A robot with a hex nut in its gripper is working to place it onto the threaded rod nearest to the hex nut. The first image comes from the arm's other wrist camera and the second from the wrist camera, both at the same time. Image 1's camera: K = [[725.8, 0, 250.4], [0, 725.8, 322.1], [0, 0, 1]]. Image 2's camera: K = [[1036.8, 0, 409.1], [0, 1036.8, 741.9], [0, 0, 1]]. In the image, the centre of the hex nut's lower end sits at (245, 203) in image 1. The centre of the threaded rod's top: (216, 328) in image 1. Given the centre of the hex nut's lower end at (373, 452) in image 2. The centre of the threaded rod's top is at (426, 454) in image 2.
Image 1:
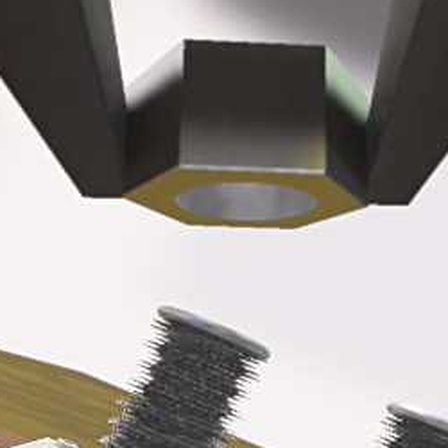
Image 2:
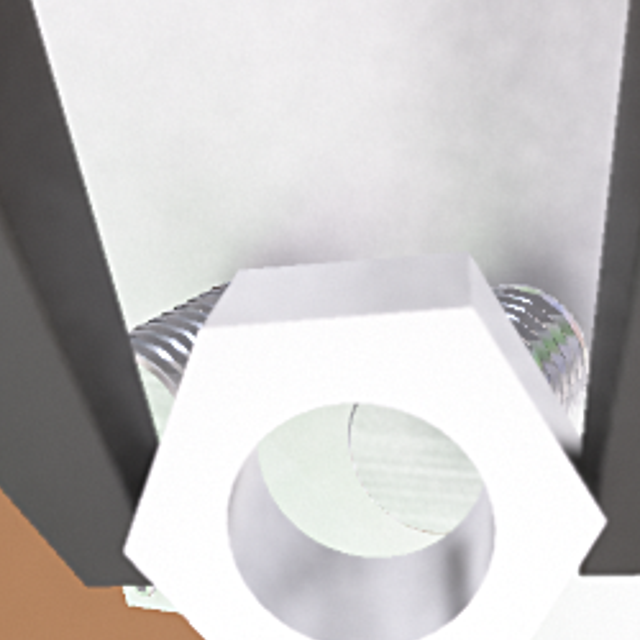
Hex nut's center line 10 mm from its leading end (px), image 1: (247, 138)
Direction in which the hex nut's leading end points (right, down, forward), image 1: [-0.02, 0.99, -0.10]
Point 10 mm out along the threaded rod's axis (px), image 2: (389, 492)
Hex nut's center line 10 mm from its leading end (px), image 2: (366, 498)
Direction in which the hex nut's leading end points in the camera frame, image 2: [0.03, -0.61, 0.80]
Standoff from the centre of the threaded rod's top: 18.3 mm
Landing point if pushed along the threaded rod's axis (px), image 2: (446, 384)
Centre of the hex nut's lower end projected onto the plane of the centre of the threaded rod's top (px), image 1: (198, 316)
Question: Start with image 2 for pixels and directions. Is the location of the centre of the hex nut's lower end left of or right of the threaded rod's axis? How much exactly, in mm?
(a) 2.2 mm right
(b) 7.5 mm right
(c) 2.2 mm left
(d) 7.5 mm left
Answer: a
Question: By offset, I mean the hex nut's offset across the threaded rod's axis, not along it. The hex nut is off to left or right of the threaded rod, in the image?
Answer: Right
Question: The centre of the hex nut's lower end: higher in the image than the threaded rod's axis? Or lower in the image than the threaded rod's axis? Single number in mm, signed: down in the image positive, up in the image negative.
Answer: -7.9
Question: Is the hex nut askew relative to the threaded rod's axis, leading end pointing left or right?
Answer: Left
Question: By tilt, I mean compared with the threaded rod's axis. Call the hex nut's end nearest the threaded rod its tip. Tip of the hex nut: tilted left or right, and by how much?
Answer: Left by 21°
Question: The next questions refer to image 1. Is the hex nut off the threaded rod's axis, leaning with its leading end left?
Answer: No
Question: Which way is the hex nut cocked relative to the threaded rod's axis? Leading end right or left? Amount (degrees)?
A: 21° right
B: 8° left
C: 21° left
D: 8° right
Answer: A
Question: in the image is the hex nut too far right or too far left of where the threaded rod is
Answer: too far left
